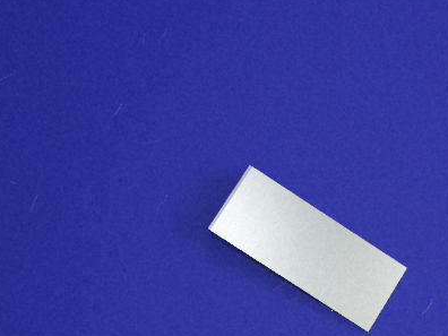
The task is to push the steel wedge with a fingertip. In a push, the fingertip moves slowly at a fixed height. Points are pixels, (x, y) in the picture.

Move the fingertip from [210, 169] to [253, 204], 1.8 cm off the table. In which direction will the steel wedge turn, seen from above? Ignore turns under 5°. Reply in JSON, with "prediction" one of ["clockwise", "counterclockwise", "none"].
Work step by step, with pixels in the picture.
In the picture, it goes mostly right.
The center of mass is at [288, 237].
The push's line passes through the center of mass.
Pushing right, through the center of mass, slides it with almost no turn.
Answer: {"prediction": "none"}
